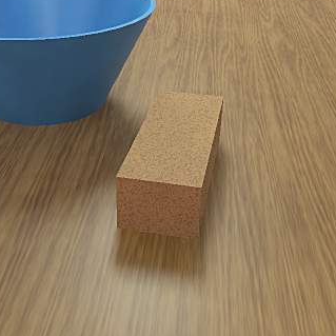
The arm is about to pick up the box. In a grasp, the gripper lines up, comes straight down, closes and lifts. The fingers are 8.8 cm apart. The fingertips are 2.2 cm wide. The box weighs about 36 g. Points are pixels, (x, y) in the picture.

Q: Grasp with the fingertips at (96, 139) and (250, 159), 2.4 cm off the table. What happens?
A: It's held firmly, and lifts cleanly.
